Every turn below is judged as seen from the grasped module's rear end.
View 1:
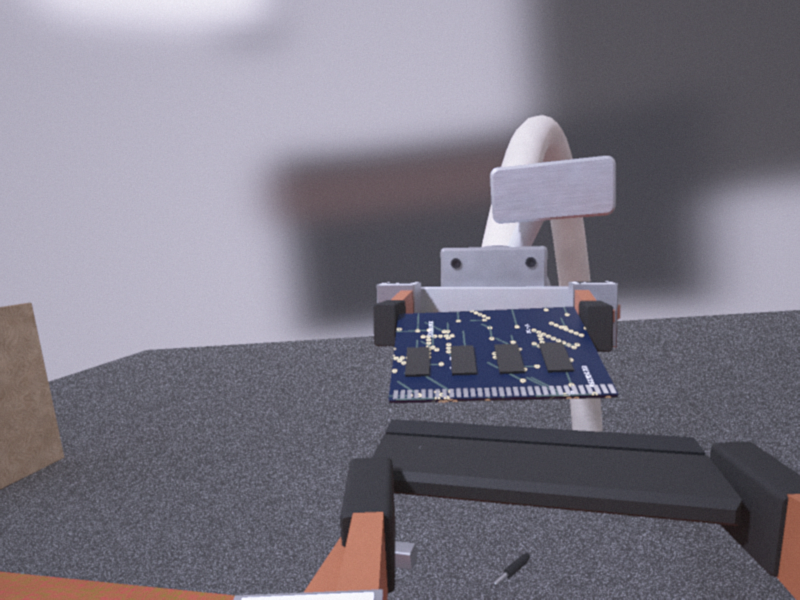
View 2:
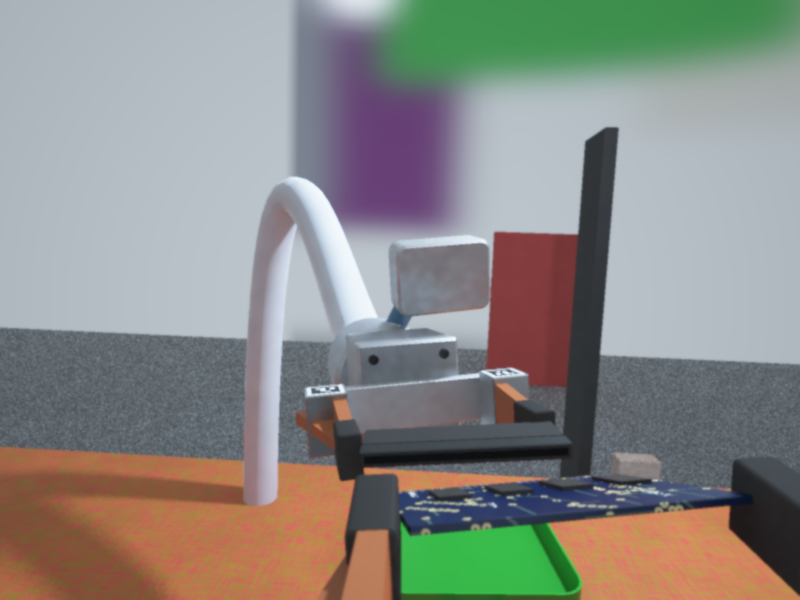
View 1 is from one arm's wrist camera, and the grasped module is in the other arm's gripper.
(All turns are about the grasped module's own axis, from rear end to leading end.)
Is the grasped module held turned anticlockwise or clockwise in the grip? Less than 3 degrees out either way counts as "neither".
neither
